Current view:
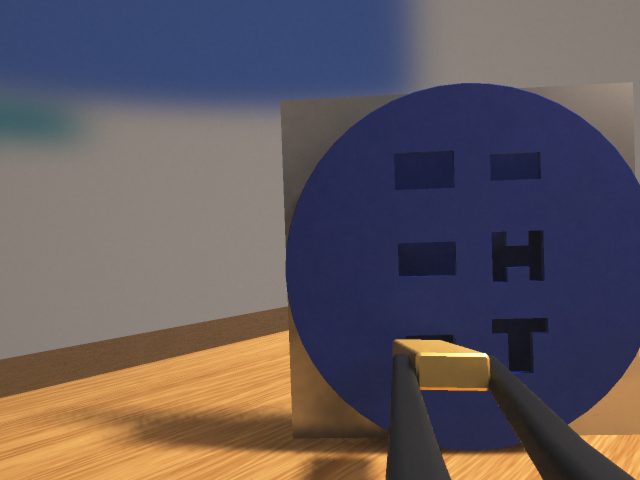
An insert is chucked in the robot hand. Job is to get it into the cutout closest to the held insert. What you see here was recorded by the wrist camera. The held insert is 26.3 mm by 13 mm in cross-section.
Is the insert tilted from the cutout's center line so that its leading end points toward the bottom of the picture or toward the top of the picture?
Down
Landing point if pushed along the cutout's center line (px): (414, 347)
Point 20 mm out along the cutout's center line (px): (437, 358)
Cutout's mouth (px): (430, 347)
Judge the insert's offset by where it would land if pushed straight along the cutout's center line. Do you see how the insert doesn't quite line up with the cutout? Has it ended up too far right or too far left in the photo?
It's ended up too far left.
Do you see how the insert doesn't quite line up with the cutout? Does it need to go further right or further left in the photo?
It needs to go further right.
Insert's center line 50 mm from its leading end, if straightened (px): (437, 384)
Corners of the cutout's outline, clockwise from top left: (404, 336), (454, 335), (455, 359), (405, 360)
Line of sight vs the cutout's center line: 18°
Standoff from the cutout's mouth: 8.9 mm
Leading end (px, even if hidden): (417, 352)
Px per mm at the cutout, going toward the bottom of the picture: 1.8
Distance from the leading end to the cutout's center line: 8.1 mm
